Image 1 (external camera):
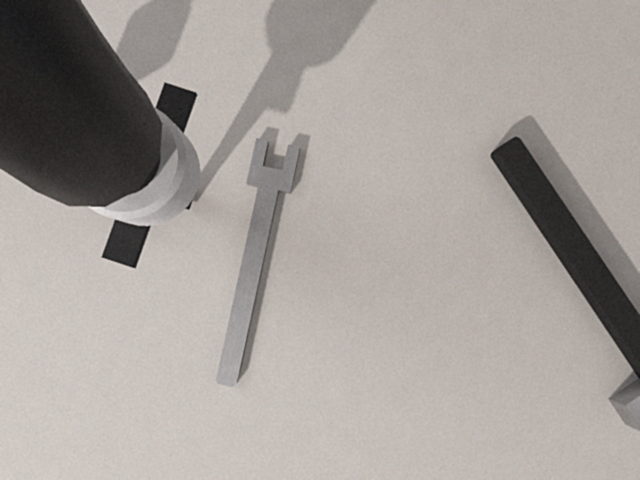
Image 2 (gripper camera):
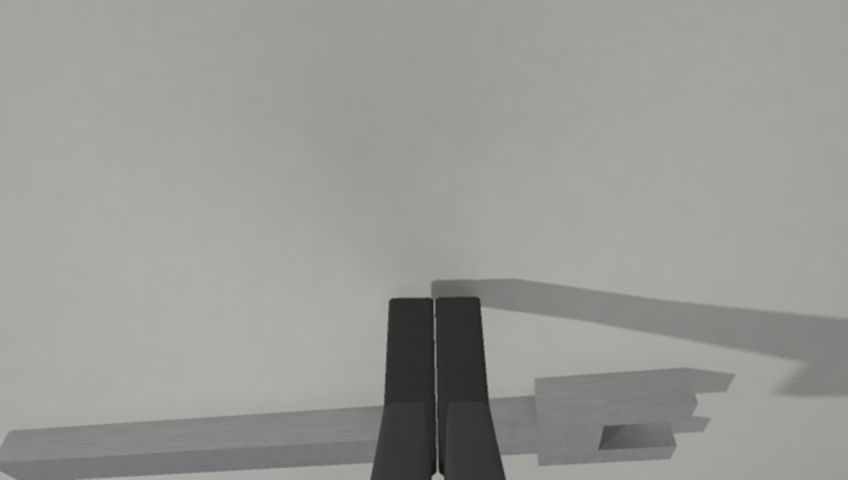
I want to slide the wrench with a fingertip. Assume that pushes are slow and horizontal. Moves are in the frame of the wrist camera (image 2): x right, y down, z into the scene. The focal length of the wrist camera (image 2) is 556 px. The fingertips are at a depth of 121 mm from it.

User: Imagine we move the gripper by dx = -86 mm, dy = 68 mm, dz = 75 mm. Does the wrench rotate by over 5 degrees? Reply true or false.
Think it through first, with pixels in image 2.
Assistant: The push goes from (434, 306) to (185, 474).
In image 2, it goes mostly left.
The center of mass is at (354, 436).
The push's line passes above the center of mass.
Pushing left, above the center of mass, turns it counterclockwise.
Answer: true

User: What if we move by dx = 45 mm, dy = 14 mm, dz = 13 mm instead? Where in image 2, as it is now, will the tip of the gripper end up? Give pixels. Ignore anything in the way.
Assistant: (622, 358)

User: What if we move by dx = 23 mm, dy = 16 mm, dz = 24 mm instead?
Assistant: (520, 358)

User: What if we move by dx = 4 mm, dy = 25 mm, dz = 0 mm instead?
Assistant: (452, 422)

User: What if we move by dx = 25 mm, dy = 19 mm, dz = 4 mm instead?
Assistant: (545, 387)
